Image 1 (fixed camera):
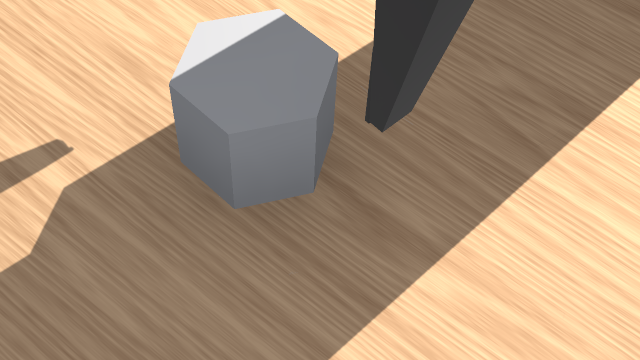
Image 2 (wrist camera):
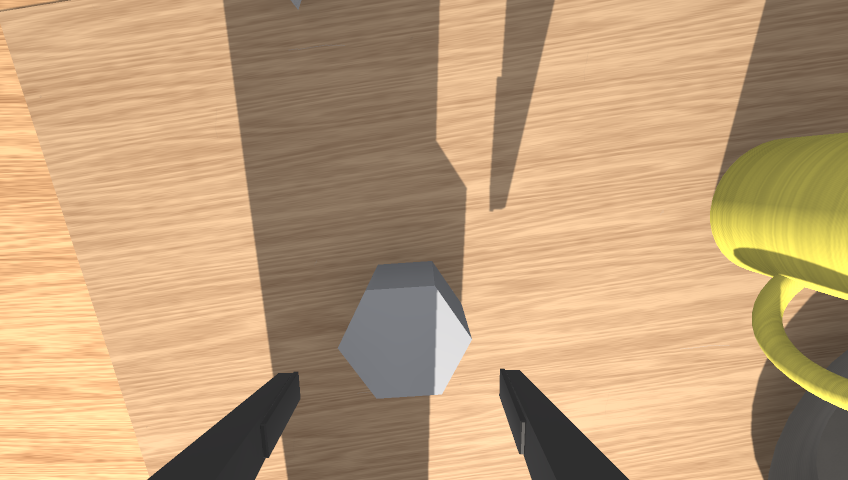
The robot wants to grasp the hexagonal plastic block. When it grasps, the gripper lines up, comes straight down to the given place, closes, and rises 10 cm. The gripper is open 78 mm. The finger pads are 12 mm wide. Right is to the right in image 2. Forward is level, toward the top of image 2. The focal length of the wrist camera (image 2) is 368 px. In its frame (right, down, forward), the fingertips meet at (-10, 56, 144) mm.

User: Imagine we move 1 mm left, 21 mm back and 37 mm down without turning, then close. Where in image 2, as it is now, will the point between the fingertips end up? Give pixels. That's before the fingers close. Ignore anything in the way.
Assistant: (403, 380)

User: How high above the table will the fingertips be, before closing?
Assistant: 10 mm

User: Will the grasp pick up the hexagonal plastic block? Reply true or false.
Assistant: false
